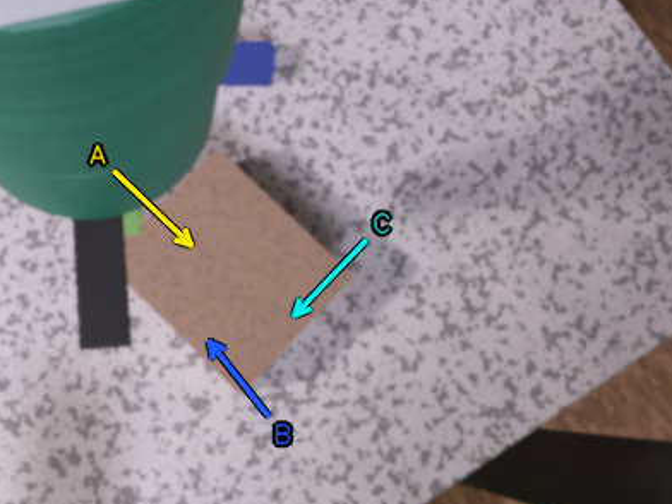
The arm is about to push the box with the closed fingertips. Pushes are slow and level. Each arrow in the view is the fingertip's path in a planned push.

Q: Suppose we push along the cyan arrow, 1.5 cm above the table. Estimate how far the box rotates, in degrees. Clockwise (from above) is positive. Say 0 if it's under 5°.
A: 30
